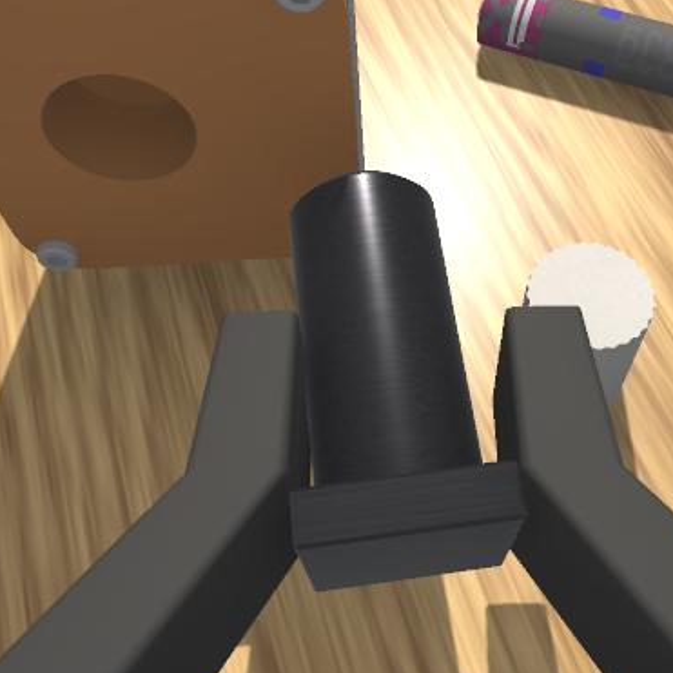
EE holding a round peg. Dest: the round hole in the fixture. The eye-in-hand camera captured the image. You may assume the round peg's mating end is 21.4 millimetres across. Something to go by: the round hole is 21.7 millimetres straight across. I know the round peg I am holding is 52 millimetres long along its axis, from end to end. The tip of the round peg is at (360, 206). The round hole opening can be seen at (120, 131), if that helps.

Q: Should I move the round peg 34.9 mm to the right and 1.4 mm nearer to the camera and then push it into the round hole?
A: No. That move goes the wrong way. Tilt the round peg's back end 4.8° to the left and 3.7° nearer to the camera, pivoting on its leading end. Shift the round peg 34.9 mm to the left and 1.4 mm nearer to the camera. Then guide it straight in.

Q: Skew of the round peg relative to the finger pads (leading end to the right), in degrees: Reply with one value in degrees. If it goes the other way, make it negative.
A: -7.1
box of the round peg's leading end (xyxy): [301, 170, 418, 238]
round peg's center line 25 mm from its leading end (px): (382, 359)
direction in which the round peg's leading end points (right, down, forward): [-0.14, -0.88, 0.45]
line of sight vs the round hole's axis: 47.3°
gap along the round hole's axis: 10.2 mm
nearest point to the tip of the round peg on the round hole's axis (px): (113, 185)
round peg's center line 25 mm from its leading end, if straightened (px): (368, 353)
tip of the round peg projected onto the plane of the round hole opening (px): (357, 154)
